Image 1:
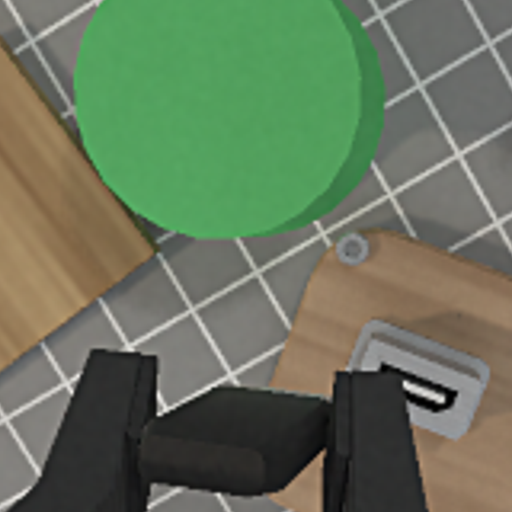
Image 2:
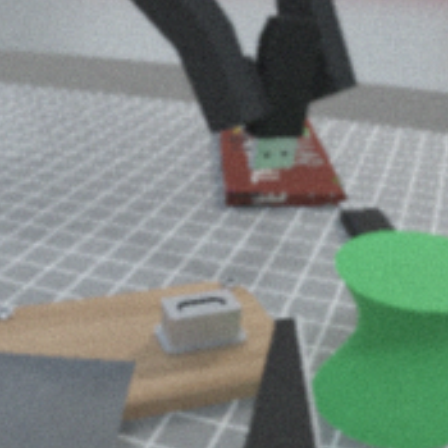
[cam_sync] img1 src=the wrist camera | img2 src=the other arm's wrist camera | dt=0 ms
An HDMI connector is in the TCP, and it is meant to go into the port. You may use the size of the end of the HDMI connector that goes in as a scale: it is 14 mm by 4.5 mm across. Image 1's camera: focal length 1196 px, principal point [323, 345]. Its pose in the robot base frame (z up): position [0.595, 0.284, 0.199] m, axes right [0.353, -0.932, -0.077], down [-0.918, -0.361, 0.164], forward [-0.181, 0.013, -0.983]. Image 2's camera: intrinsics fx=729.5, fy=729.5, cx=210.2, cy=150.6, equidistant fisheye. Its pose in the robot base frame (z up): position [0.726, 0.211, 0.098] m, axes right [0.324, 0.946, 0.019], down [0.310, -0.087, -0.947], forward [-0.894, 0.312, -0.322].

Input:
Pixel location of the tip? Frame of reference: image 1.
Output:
[286, 404]

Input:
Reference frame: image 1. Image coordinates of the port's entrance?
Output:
[414, 390]

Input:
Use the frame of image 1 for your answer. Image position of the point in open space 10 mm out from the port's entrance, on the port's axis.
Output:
[414, 401]

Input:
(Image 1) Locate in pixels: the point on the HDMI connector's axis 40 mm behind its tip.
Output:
[203, 463]

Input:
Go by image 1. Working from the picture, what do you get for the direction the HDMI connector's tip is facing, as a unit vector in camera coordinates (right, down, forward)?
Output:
[0.20, -0.12, 0.97]

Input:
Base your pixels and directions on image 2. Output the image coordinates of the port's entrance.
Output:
[200, 303]

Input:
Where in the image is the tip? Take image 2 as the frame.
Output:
[268, 166]

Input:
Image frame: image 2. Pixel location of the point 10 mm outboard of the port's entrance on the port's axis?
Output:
[201, 273]

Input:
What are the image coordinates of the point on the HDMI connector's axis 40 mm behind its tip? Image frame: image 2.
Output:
[292, 22]

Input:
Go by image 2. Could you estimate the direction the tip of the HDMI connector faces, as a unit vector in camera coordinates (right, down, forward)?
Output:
[-0.14, 0.95, 0.27]

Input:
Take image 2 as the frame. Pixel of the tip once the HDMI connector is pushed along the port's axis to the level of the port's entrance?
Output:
[261, 291]

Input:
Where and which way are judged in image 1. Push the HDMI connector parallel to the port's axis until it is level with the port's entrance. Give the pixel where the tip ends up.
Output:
[310, 357]

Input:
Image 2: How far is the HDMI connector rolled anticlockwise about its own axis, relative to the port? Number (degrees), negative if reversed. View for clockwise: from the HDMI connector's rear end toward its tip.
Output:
15

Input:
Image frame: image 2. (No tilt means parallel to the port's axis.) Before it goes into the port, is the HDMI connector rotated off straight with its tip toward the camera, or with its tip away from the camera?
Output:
It's rotated with its tip toward the camera.

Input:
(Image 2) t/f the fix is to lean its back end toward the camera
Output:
true

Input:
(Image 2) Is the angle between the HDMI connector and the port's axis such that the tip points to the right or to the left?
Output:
left

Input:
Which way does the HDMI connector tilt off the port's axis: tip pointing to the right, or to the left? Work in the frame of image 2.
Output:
left

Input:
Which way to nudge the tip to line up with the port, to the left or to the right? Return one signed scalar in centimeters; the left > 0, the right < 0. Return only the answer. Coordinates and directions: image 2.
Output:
1.8

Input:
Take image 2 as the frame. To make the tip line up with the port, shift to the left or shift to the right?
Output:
left

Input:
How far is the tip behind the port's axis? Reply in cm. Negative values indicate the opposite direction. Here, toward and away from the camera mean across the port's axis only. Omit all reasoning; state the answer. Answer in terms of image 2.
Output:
0.8
